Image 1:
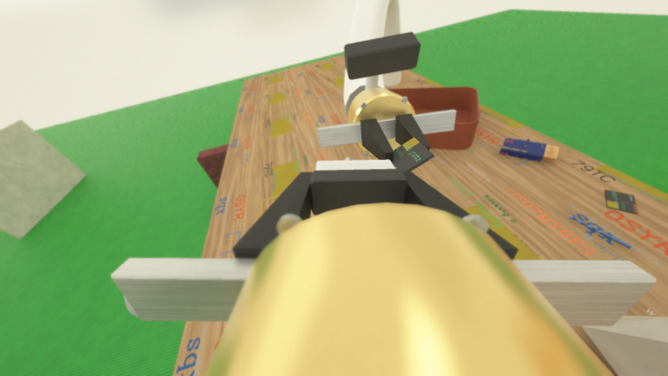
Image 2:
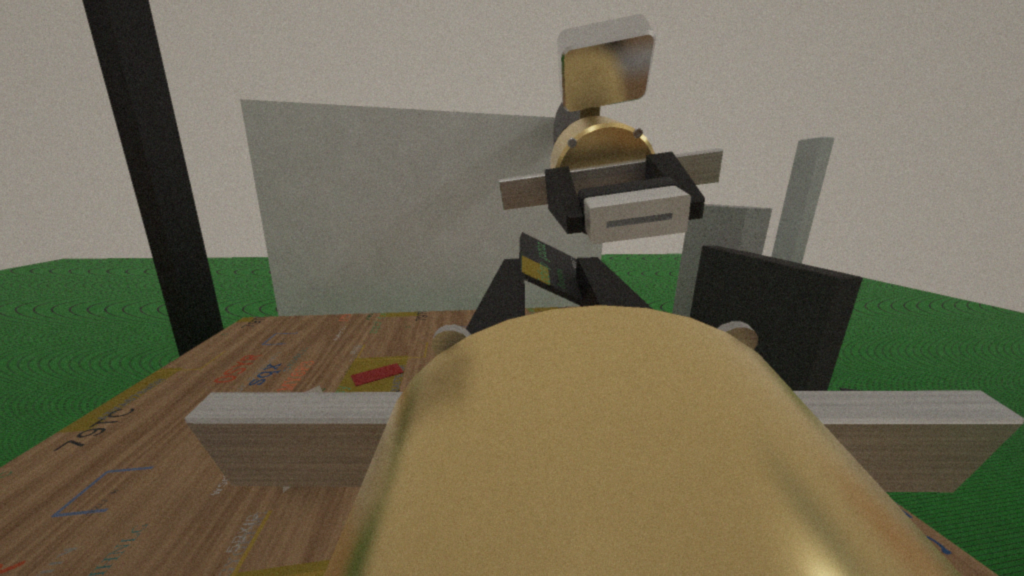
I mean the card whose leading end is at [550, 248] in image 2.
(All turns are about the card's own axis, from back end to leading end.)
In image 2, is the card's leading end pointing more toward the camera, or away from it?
away

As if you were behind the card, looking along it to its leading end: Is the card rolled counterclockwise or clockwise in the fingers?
clockwise

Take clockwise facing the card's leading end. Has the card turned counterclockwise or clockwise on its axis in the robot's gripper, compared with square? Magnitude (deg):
29° counterclockwise

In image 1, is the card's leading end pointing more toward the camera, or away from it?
toward
